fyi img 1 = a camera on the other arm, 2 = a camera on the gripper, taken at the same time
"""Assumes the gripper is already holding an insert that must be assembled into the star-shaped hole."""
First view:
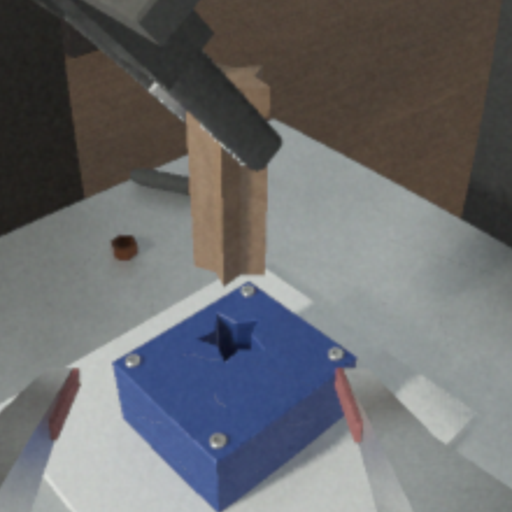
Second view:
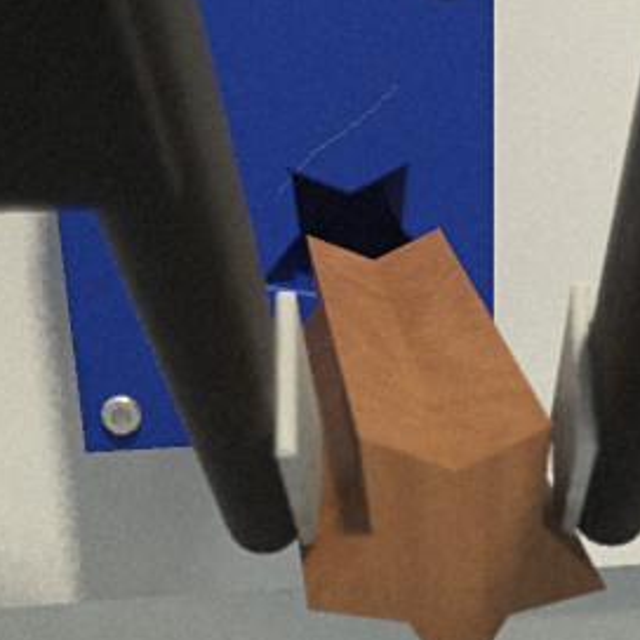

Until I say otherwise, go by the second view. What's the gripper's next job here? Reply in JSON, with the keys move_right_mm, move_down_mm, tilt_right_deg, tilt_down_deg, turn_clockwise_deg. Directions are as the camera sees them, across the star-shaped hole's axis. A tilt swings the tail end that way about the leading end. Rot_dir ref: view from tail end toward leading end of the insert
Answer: {"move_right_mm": 0.0, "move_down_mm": -0.1, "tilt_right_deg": 0, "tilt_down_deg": 0, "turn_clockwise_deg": 0}
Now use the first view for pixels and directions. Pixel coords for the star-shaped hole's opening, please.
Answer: (232, 336)
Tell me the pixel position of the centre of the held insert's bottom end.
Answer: (231, 263)
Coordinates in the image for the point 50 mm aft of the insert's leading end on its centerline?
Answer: (230, 129)
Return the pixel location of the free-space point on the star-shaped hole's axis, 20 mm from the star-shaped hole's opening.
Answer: (231, 295)
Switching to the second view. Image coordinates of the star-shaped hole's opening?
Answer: (352, 250)
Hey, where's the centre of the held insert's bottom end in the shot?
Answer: (376, 321)
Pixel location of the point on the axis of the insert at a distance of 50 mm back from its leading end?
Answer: (431, 479)
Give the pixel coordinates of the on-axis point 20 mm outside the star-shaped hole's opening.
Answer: (365, 288)
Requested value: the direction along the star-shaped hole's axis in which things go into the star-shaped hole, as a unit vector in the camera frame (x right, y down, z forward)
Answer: [-0.09, -0.46, 0.89]
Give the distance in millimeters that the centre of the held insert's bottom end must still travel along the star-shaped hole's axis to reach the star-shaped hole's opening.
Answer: 34 mm
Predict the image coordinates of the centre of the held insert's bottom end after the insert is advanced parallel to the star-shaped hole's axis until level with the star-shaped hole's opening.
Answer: (352, 250)
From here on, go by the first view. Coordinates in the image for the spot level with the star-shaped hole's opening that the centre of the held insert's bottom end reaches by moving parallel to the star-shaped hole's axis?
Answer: (232, 336)
